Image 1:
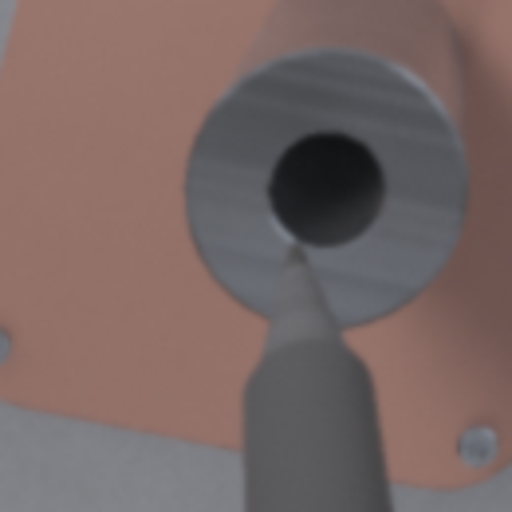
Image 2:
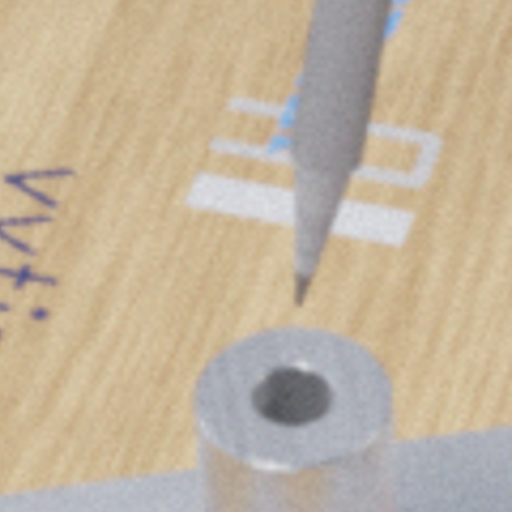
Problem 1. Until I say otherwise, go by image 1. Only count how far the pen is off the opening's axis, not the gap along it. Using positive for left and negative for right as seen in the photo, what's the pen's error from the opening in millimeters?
+1.2 mm
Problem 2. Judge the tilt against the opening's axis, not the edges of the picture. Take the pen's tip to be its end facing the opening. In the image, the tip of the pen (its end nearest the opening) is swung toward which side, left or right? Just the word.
left
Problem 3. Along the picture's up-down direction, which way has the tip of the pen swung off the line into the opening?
Upward
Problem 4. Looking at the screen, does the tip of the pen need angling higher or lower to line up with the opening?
Lower
